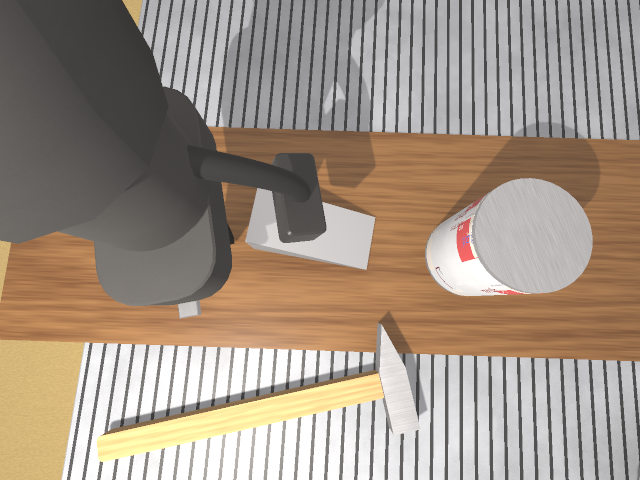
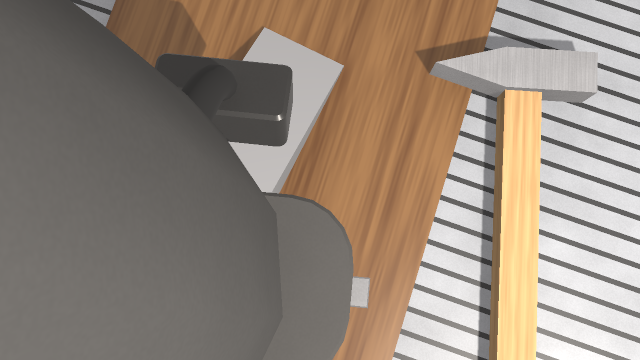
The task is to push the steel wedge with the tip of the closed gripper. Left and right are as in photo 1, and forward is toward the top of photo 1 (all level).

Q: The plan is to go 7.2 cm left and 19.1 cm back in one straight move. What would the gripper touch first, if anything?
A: The hammer
